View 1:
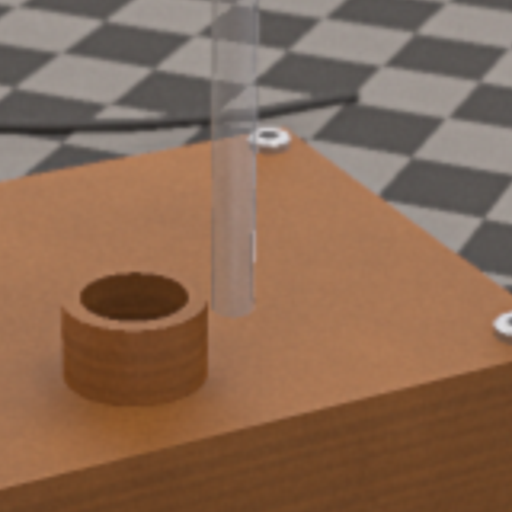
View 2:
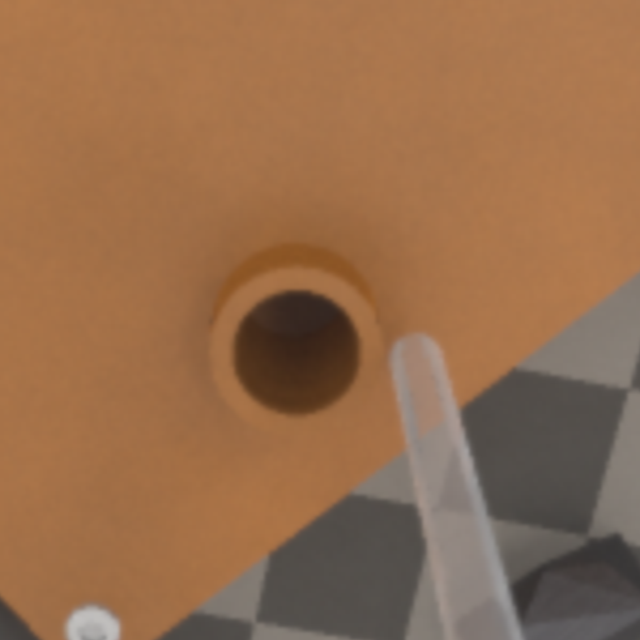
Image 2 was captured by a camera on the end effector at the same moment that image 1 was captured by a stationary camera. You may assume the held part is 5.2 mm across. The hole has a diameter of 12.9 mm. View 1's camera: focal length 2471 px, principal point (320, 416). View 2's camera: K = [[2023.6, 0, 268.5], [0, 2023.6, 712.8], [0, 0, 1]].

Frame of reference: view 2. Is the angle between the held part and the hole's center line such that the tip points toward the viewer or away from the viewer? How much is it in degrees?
0°
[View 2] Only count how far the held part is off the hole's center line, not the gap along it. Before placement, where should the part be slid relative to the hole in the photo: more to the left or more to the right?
It should be slid more to the left.
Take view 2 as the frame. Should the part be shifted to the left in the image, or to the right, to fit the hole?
It should be shifted to the left.
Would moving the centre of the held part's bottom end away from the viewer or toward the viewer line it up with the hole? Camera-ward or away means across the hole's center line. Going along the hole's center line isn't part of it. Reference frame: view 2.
toward
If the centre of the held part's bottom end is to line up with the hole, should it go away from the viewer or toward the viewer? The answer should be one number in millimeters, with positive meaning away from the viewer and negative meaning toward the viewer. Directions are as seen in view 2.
-2
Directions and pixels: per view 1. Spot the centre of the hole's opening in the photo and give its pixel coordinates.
(134, 296)
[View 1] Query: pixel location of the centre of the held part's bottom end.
(232, 307)
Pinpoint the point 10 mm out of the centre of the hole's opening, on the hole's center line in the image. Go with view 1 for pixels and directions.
(133, 219)
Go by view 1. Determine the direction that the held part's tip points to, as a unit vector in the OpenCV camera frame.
[-0.03, 0.87, 0.49]
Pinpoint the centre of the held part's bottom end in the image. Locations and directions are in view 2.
(415, 358)
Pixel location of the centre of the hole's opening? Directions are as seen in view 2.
(296, 353)
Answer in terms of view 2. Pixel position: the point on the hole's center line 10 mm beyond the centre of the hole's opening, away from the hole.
(298, 383)
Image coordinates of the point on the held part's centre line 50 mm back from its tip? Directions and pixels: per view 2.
(460, 544)
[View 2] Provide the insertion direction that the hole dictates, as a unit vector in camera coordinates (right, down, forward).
[0.00, -0.44, 0.90]
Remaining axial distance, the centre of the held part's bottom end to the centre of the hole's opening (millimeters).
0 mm
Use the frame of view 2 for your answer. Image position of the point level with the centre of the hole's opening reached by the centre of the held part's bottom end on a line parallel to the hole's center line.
(415, 358)
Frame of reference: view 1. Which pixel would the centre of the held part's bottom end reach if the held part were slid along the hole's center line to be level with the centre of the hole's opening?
(232, 308)
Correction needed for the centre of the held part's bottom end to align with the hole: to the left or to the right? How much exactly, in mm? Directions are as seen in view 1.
left, 11 mm
